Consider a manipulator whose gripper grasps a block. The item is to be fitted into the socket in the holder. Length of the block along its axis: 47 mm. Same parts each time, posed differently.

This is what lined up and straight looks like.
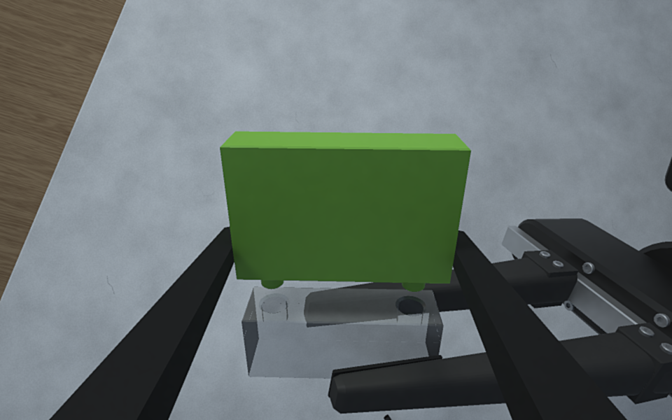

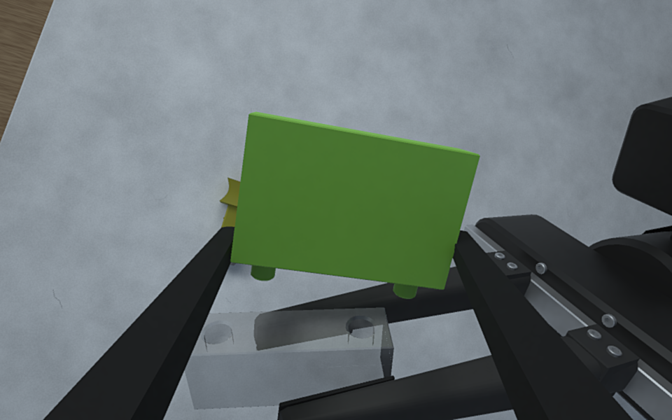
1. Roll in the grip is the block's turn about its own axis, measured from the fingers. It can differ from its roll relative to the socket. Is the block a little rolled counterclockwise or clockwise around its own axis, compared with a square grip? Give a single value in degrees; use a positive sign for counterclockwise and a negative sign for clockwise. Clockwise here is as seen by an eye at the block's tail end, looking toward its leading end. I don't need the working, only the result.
7
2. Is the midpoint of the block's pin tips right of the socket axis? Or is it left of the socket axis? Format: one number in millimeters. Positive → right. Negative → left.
14.0
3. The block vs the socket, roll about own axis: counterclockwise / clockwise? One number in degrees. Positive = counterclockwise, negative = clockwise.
1
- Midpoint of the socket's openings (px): [290, 329]
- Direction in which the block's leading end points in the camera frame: [-0.18, 0.95, 0.24]

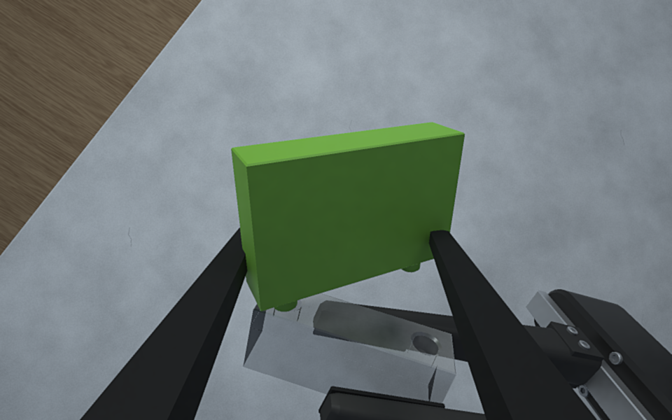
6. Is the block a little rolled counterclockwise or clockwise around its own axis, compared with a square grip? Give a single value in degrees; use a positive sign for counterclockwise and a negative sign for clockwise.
28
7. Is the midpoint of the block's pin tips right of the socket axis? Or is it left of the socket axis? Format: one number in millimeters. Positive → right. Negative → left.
-4.9
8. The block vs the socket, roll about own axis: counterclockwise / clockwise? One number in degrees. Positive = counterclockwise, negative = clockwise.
38
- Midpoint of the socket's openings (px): [356, 321]
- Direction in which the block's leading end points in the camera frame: [-0.01, 0.90, 0.44]

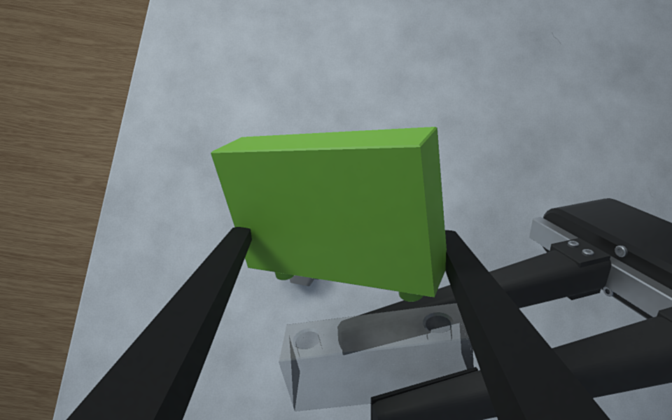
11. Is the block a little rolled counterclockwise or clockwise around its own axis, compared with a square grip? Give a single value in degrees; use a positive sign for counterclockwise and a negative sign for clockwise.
-26
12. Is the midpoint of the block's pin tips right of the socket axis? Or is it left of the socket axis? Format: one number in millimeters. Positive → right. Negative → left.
-5.9
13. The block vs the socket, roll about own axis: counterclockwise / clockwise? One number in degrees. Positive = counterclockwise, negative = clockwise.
-26
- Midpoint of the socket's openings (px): [371, 330]
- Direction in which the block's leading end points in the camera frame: [0.18, 0.89, 0.41]

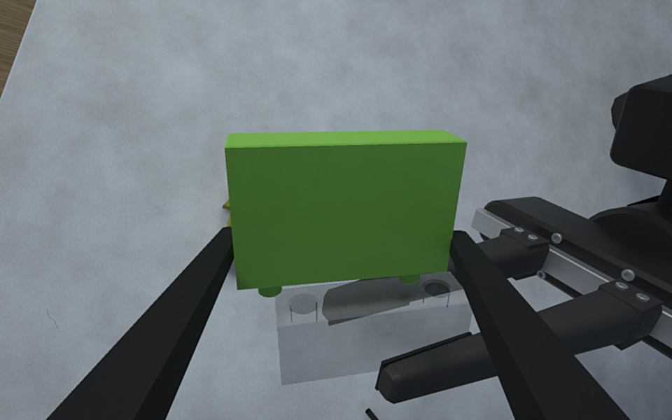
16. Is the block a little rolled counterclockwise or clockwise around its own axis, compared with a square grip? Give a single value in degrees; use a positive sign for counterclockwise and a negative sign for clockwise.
12
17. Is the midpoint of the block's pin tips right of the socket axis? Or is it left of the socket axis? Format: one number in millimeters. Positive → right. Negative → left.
-9.9
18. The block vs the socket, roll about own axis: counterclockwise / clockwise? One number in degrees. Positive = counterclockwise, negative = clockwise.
0
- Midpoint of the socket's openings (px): [372, 295]
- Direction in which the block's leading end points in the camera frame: [-0.02, 0.92, 0.40]

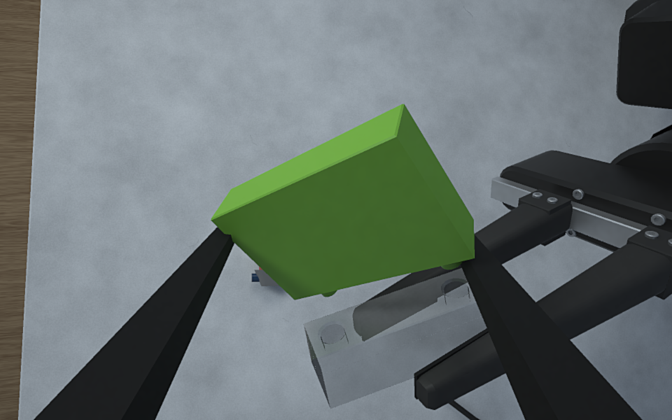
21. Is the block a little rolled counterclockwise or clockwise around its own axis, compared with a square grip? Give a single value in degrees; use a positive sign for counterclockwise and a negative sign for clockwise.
-15
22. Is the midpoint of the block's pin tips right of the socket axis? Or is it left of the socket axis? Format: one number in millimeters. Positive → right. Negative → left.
-0.1
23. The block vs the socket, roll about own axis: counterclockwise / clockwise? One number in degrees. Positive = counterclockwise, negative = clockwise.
-31
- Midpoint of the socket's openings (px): [394, 309]
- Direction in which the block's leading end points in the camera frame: [0.57, 0.69, 0.46]
